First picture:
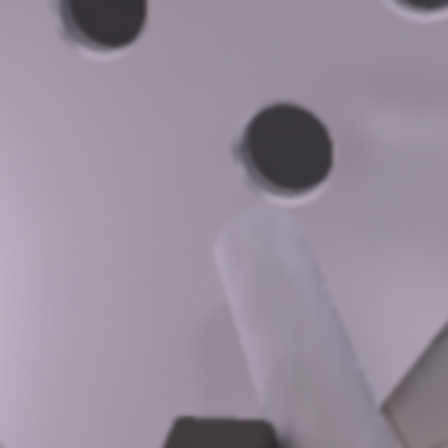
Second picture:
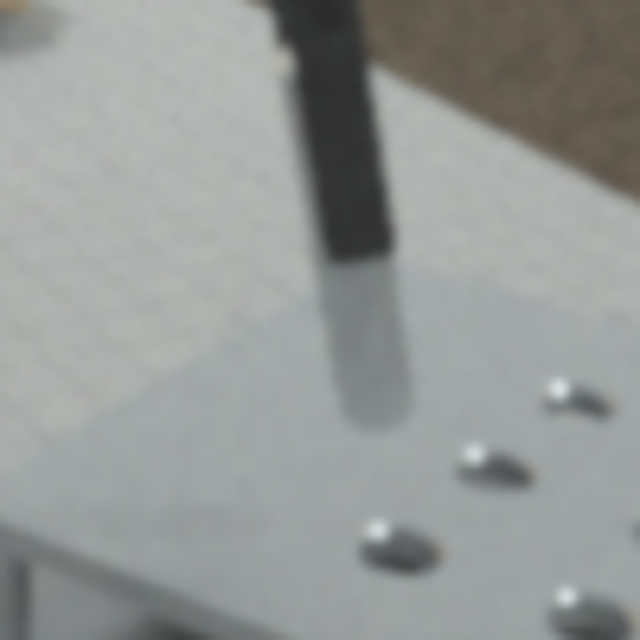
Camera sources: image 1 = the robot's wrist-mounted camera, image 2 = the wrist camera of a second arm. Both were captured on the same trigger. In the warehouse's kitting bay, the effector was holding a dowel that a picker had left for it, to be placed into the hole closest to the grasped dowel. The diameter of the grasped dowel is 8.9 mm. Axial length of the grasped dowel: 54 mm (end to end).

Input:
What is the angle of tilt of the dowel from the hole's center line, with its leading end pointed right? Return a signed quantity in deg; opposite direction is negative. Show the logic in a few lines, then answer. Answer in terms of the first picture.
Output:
Leading end at (260, 246)
30 mm back along its center line: (323, 418)
If it were straight, that would be at (172, 349)
The difference has a component of 137.3 px right
At about 12.21 px/mm, that's 137.3 / 12.21 = 11.2 mm
Its back end leans asin(11.2 / 30) = 22° that way, so its leading end points left
Answer: -22
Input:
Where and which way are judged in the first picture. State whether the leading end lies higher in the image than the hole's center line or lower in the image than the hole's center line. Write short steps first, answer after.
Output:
Leading end at (260, 246), hole at (285, 152)
Gap along the axis ≈ 20.2 mm
Pushed straight in, it lands at (304, 193)
Its miss has a component of 40.7 px down in the image
Scale that way ≈ 9.21 px/mm
Offset = 40.7 / 9.21 = 4.4 mm
Answer: lower
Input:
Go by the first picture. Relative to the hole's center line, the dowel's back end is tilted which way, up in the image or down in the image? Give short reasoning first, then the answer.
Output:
Leading end at (260, 246)
30 mm back along its center line: (323, 418)
If it were straight, that would be at (172, 349)
The difference has a component of 76.1 px down in the image
At about 11.78 px/mm, that's 76.1 / 11.78 = 6.5 mm
Its back end leans asin(6.5 / 30) = 13° that way, so its leading end points up in the image
Answer: down
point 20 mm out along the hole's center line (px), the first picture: (238, 199)
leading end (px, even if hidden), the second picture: (377, 405)
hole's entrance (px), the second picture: (399, 549)
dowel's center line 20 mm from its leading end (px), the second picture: (358, 288)
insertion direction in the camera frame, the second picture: [-0.05, 0.94, 0.34]
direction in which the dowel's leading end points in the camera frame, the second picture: [0.15, 0.72, 0.68]
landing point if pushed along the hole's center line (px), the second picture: (365, 558)
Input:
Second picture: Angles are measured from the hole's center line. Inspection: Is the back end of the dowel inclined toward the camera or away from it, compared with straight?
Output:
The back end is inclined 24° toward the camera.
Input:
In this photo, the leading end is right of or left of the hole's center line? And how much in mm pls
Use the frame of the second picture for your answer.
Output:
left, 4.0 mm
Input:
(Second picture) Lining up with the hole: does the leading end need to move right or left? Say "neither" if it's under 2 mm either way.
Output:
right
